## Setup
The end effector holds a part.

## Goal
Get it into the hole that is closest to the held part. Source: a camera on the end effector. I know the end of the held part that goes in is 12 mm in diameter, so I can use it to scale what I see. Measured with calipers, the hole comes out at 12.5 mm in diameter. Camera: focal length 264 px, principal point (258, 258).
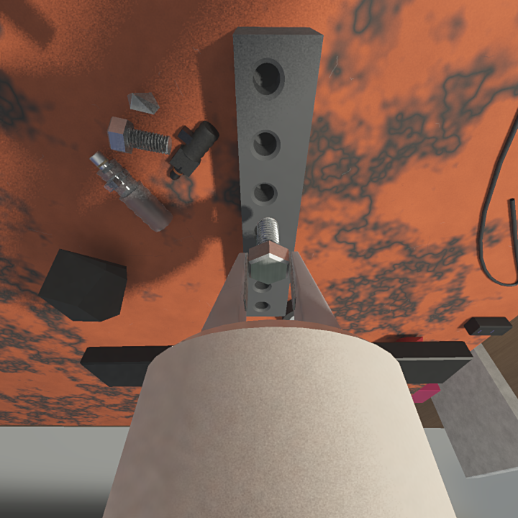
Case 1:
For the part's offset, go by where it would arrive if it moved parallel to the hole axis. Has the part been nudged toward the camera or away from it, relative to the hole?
Away from it
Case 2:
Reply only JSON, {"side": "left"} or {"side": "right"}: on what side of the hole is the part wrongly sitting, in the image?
{"side": "right"}
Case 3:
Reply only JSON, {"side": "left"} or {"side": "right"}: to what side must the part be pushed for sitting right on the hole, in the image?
{"side": "left"}
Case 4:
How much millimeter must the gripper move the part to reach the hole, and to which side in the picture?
1.1 mm to the left
